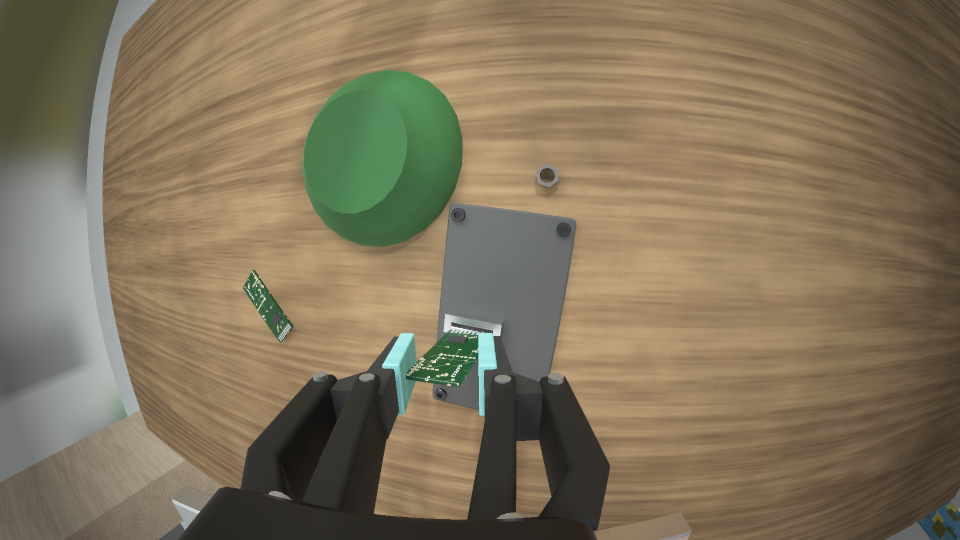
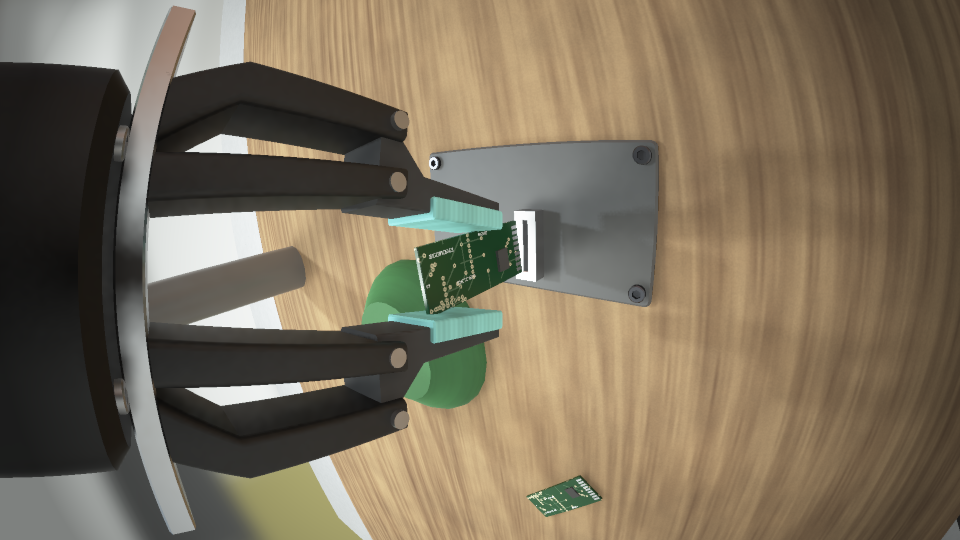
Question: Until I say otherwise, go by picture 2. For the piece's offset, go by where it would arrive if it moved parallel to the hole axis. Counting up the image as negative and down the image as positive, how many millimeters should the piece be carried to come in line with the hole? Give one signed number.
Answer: +1 mm
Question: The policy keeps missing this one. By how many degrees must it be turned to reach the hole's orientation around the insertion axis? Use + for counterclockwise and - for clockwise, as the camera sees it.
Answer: -7.0°
